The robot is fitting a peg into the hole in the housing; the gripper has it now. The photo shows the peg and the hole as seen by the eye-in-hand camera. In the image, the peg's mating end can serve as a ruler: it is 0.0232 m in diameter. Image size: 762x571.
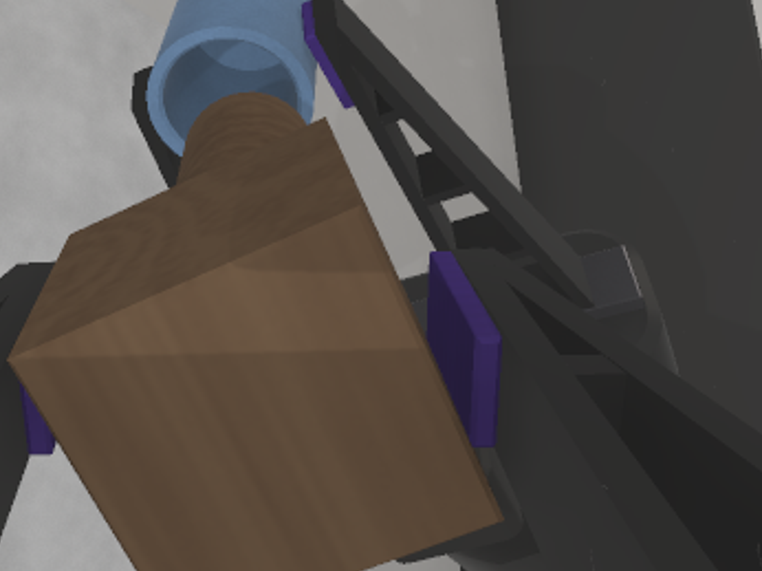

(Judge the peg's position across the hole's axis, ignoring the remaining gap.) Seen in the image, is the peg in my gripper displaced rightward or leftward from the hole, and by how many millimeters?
Rightward, 5.4 mm
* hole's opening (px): [229, 104]
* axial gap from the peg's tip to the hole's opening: 16.3 mm
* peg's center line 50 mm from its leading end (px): [253, 262]
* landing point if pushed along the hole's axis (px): [256, 109]
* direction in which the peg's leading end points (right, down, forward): [0.05, -0.33, 0.94]
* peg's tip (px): [249, 156]
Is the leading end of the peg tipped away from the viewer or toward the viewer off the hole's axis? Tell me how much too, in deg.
away, 19°
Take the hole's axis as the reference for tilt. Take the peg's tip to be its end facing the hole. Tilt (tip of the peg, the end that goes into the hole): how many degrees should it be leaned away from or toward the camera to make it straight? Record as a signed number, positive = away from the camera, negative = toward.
-19°
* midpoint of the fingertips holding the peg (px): [253, 302]
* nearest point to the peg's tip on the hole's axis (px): [219, 150]
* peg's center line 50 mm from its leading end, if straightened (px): [214, 361]
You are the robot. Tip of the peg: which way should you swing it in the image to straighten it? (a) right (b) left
a
